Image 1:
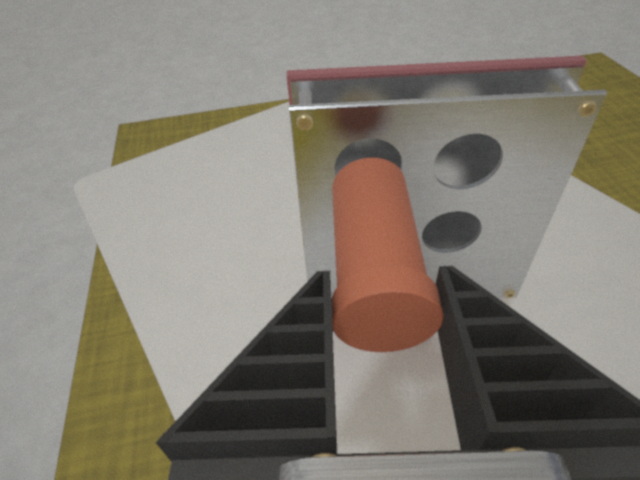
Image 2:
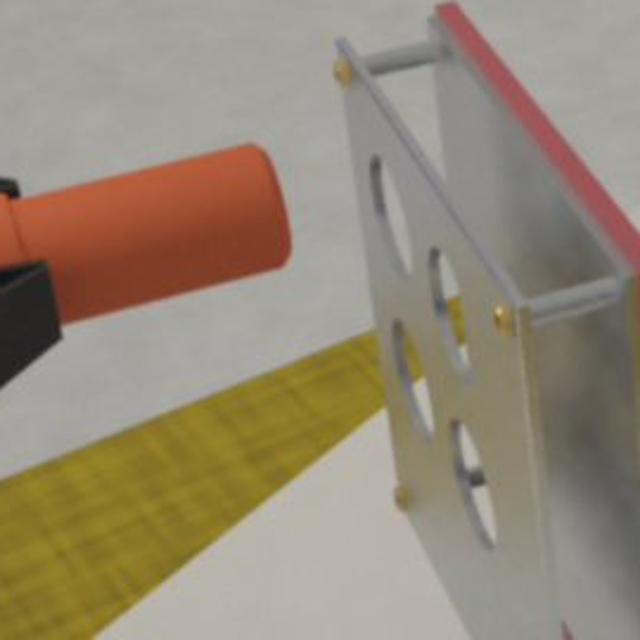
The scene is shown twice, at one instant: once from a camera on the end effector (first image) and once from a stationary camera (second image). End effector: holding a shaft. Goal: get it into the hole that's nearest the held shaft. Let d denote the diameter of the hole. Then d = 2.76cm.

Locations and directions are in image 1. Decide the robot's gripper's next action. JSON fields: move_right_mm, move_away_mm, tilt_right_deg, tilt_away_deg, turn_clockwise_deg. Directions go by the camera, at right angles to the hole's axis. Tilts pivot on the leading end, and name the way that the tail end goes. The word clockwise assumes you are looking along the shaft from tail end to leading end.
{"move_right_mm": 0.9, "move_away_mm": 9.4, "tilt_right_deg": 0, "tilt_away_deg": 0, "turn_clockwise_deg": 0}
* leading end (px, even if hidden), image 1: (368, 184)
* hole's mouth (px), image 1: (368, 167)
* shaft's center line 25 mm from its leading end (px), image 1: (375, 234)
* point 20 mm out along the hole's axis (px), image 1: (372, 199)
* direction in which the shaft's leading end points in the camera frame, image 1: [-0.01, -0.72, 0.69]
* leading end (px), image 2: (276, 202)
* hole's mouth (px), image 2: (390, 219)
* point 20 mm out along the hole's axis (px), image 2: (295, 243)
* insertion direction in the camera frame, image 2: [0.92, -0.23, 0.31]
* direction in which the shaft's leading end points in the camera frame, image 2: [0.92, -0.23, 0.31]
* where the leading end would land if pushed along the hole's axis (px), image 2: (382, 175)
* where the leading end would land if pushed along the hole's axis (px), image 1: (363, 148)

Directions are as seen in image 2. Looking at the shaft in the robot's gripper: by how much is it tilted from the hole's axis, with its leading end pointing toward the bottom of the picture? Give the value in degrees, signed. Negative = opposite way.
0.0
